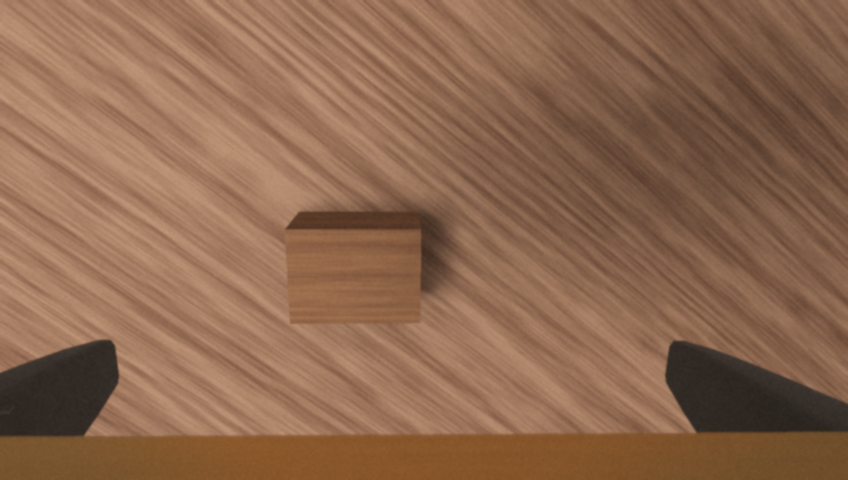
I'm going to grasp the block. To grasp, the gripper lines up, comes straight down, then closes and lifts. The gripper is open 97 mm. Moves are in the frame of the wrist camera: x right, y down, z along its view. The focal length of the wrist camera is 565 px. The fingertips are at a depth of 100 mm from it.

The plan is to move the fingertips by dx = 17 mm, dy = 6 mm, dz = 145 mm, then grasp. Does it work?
No.
